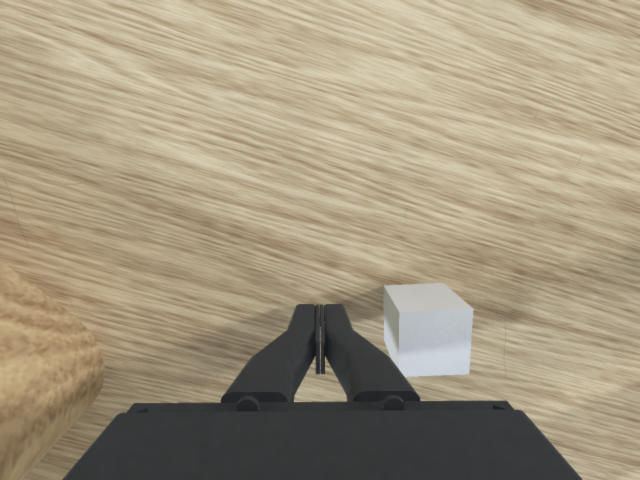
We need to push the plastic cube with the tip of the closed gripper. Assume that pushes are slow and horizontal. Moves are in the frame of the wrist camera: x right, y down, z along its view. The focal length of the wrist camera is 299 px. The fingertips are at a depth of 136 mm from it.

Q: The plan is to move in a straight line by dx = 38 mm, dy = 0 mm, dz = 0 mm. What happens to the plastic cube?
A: It slides along with almost no turn.

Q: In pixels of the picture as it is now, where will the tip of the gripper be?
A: (402, 316)

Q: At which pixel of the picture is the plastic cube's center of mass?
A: (422, 326)

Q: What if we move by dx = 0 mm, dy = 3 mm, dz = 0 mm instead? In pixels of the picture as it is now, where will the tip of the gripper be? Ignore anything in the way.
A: (318, 325)
